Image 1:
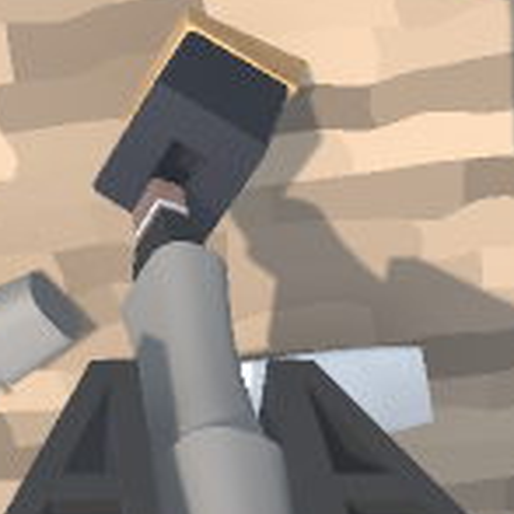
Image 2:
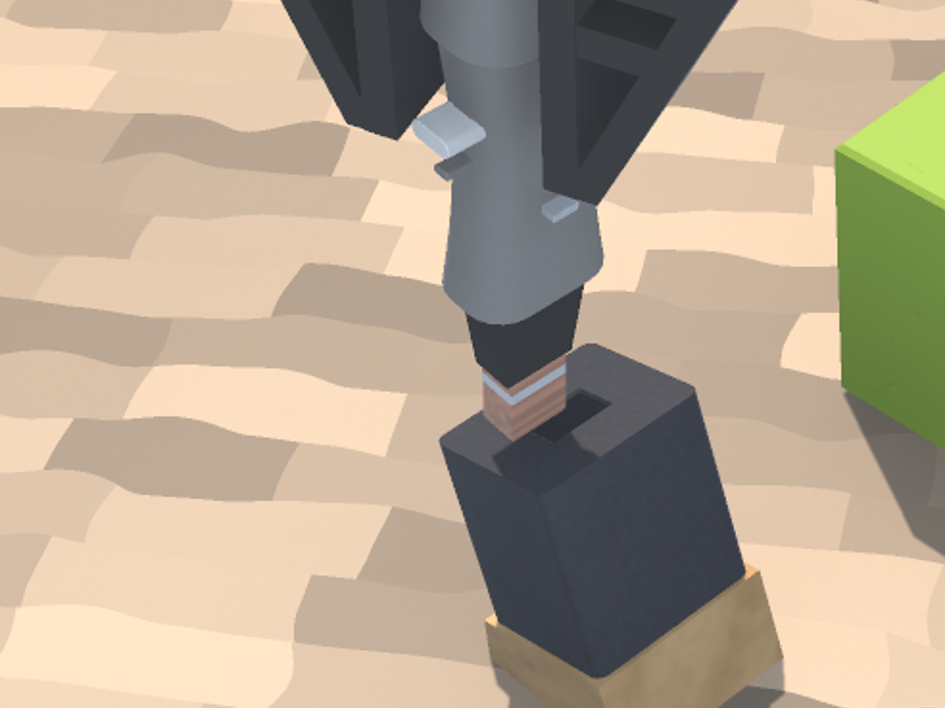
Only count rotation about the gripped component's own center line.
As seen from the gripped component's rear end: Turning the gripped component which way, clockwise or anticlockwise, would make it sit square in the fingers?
anticlockwise
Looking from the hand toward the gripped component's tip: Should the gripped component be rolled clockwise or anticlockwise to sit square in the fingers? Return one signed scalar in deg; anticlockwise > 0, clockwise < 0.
+24
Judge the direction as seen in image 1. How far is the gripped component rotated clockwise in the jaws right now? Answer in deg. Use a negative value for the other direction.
+24
